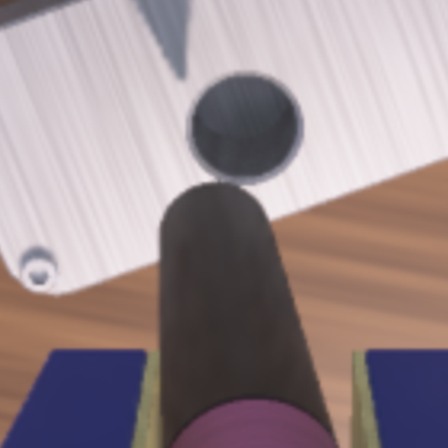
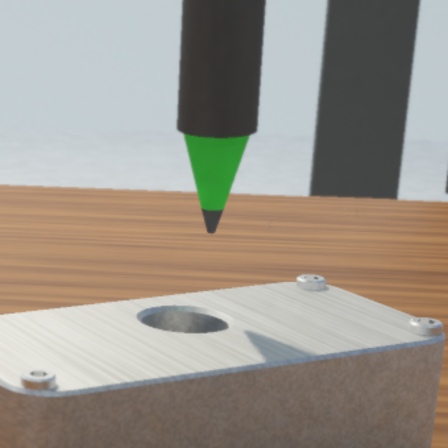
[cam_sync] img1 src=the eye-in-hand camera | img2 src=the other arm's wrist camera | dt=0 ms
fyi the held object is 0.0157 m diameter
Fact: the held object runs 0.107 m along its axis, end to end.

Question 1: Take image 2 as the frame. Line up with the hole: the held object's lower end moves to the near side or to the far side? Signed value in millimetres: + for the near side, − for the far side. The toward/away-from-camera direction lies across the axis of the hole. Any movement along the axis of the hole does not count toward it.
+8.1
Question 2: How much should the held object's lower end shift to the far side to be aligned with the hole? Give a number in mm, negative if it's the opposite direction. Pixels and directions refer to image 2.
-8.1
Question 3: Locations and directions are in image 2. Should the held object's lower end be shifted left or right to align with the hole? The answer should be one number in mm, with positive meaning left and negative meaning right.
+3.9
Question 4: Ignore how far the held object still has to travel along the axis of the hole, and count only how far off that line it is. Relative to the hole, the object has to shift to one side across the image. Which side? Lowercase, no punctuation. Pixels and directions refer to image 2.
left
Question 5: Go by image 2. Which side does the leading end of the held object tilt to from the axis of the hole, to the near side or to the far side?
far side
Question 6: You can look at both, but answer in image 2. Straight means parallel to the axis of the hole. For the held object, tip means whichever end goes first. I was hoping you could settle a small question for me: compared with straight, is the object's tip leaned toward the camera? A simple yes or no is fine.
No
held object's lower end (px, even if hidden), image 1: [209, 199]
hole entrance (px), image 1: [244, 128]
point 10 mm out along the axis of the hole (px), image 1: [246, 144]
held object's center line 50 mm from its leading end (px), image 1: [225, 305]
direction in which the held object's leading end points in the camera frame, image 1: [-0.07, -0.11, 0.99]
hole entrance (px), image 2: [185, 318]
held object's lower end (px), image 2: [211, 232]
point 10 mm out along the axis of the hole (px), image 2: [188, 270]
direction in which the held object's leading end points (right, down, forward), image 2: [0.02, 0.94, 0.35]
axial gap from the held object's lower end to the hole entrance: 16.3 mm
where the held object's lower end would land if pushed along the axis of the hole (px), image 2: [205, 309]
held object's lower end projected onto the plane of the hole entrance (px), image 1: [208, 169]
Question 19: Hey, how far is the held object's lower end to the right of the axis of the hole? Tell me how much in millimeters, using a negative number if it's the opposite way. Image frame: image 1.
-6.3
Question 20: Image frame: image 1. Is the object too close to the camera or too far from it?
Too far
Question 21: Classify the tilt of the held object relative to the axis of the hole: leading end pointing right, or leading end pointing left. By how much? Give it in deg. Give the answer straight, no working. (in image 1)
left, 2°
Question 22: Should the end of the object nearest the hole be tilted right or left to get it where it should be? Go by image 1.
right
